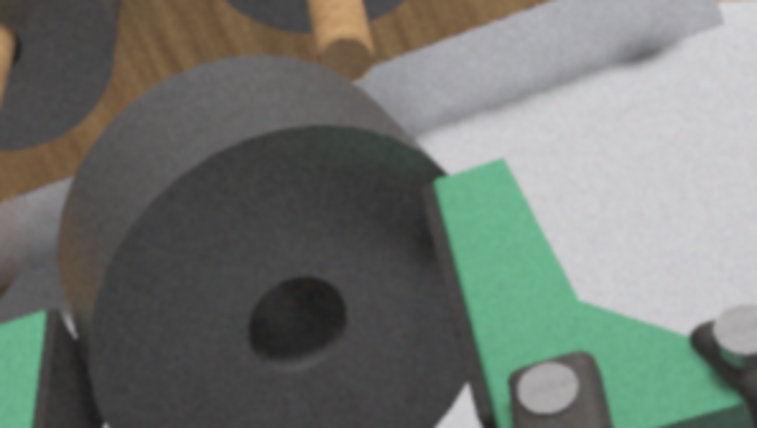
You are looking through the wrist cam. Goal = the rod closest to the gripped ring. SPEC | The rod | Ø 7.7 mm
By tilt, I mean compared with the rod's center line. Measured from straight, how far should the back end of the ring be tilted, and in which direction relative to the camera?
7°, away from the camera

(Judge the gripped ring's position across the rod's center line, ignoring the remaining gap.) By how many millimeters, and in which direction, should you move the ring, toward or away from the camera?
3 mm toward the camera

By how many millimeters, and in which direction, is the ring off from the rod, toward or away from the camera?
3 mm away from the camera

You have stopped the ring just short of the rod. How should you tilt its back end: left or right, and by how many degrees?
Left, 16°

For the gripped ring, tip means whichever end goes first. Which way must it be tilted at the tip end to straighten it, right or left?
right

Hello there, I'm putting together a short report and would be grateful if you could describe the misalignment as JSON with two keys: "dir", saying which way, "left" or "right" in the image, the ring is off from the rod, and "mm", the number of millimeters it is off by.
{"dir": "left", "mm": 15}
